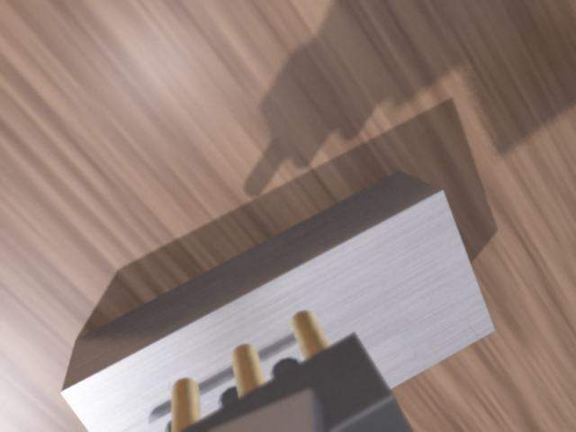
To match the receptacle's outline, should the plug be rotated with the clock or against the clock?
with

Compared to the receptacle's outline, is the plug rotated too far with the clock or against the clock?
against

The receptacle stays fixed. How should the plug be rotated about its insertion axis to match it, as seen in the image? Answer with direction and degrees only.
clockwise 3 degrees

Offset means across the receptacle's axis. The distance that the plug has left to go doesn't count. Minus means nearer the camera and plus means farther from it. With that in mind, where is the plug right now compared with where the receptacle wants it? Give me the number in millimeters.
-16.7 mm

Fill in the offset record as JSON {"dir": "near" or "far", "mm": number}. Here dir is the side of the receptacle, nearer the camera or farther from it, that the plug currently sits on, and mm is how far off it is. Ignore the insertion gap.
{"dir": "near", "mm": 16.7}

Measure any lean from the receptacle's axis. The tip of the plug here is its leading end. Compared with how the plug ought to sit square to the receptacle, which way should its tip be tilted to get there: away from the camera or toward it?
Away from the camera

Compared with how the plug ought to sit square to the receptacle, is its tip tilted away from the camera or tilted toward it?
Toward it

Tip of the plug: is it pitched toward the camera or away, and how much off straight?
Toward, 2°

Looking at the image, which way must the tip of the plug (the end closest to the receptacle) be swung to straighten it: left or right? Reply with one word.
left

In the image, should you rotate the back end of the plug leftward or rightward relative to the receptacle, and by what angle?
Rightward, 2°

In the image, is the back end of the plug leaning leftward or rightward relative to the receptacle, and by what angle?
Leftward, 2°
